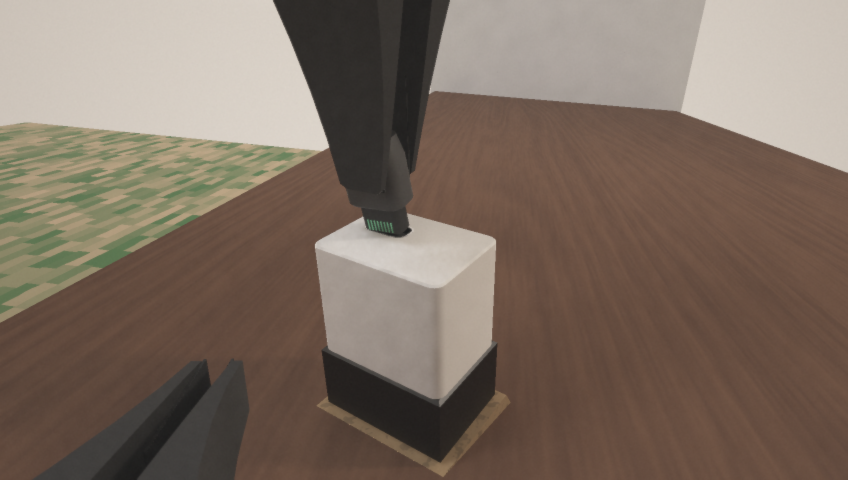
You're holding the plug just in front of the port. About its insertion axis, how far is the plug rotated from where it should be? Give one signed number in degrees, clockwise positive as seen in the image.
-6°

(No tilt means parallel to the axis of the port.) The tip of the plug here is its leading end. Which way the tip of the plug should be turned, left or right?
It should be turned to the left.

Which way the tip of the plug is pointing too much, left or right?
It points too much to the right.

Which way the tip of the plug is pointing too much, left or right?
It points too much to the right.

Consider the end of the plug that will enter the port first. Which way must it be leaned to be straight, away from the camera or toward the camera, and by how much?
Toward the camera, 6°

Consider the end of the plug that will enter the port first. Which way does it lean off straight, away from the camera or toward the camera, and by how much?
Away from the camera, 6°

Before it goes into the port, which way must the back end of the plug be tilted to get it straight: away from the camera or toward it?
The back end must be tilted 6° away from the camera.
